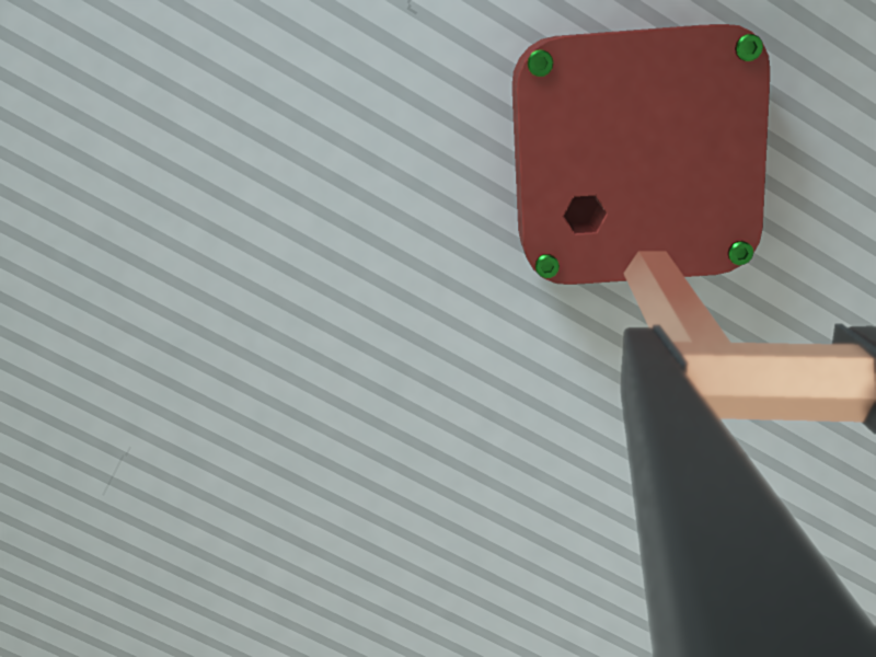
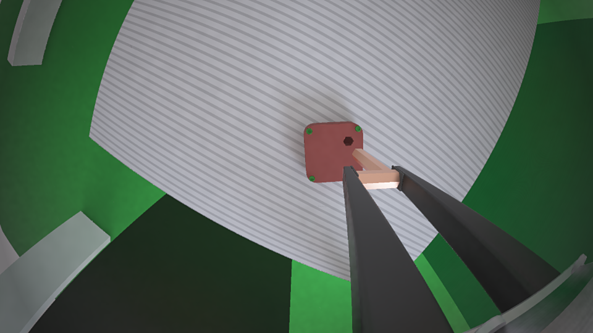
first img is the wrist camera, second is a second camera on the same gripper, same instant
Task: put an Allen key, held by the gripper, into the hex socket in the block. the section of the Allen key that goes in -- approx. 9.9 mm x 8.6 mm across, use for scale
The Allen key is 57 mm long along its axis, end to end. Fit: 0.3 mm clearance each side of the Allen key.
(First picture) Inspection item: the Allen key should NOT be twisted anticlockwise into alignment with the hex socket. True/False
False
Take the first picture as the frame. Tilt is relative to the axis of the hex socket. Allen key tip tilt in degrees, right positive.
4
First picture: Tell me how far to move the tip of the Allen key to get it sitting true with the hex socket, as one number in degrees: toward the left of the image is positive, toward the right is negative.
4°
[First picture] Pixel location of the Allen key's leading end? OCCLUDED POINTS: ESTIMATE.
(650, 272)
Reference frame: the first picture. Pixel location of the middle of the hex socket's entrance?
(585, 214)
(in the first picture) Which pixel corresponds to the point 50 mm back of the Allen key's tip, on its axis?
(708, 372)
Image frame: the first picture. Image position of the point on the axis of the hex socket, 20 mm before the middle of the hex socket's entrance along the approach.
(599, 232)
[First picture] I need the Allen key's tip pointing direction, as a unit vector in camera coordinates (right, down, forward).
[0.08, -0.32, 0.94]
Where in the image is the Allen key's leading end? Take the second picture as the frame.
(357, 154)
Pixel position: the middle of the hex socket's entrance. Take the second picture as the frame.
(348, 141)
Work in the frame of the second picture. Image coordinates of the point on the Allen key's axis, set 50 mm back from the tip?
(386, 177)
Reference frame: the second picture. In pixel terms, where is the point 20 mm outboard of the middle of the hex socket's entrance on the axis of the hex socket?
(353, 145)
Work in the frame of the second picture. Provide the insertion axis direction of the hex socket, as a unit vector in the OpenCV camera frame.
[0.01, -0.30, 0.95]
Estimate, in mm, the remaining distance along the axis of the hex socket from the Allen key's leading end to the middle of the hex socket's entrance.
52.0 mm
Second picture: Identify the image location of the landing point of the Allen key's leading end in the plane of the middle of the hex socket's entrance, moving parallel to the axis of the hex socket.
(344, 140)
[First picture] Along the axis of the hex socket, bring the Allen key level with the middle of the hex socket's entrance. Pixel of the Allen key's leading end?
(602, 216)
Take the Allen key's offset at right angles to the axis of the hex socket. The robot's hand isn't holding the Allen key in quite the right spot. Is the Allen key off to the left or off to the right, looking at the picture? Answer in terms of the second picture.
It's off to the left.
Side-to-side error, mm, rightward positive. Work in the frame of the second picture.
-4.2 mm
